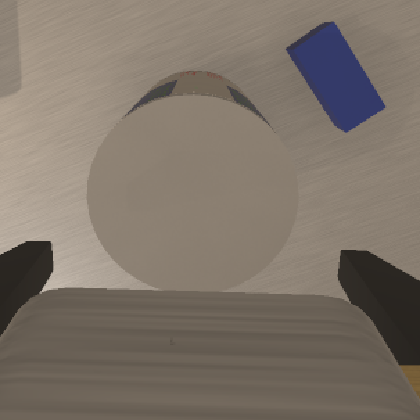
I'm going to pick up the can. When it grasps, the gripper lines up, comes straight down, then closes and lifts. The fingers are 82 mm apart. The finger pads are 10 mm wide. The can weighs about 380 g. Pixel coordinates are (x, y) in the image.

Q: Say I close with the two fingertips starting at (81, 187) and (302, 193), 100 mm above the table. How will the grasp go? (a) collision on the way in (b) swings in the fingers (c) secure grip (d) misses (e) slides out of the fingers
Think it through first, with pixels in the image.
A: Way in: clear.
The fingers overlap it by 10 mm from their tips.
Width at the pads: 73 mm
Once gripped, the pads press on it head-on.
Weight: about 380 g
Center of mass: (193, 159), 1 mm horizontally from the middle of where it's gripped
The pads can hold that.
Answer: c
